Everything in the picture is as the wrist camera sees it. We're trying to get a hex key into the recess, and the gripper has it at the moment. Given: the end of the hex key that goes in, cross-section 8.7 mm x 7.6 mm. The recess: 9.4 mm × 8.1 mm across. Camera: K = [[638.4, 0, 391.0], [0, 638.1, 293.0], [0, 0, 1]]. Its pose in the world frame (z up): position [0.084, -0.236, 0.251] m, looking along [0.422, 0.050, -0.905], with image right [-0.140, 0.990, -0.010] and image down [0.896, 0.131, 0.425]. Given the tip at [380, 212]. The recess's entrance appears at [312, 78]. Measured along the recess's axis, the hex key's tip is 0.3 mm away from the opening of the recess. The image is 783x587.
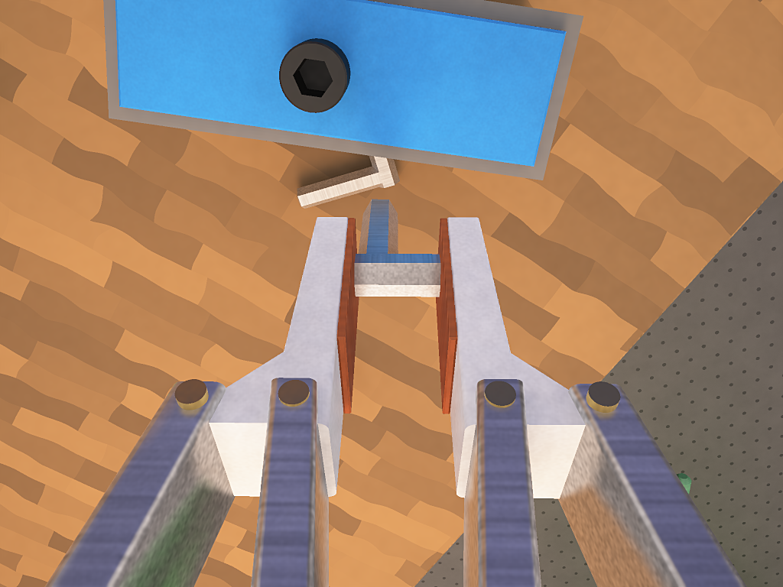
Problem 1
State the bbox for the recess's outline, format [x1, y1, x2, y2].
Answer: [293, 58, 331, 97]

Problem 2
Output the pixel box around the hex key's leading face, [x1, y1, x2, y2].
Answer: [366, 200, 394, 224]

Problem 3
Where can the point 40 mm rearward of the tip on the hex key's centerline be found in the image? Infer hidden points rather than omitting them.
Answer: [376, 283]

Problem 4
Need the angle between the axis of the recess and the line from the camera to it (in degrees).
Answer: 9.7°

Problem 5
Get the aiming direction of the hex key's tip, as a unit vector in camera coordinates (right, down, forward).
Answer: [0.00, -0.46, 0.89]

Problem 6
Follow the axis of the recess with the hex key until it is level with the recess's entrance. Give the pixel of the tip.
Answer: [380, 212]

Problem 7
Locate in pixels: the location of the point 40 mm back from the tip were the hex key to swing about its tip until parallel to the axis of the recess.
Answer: [375, 275]

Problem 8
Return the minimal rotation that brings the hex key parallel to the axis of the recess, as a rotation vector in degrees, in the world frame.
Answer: [1, -2, 0]

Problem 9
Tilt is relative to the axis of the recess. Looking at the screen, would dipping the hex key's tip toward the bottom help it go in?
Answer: Yes

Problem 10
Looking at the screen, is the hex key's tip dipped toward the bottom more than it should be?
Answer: No

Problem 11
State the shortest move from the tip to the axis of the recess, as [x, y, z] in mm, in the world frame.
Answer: [-30.1, -19.9, 0.0]

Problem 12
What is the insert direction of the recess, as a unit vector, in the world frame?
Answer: [0.00, 0.00, -1.00]

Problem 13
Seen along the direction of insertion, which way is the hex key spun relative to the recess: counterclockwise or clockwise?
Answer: It's spun counterclockwise.

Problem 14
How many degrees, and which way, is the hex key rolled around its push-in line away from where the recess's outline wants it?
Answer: 8.0° counterclockwise.

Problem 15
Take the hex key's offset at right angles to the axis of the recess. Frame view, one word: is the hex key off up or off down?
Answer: down
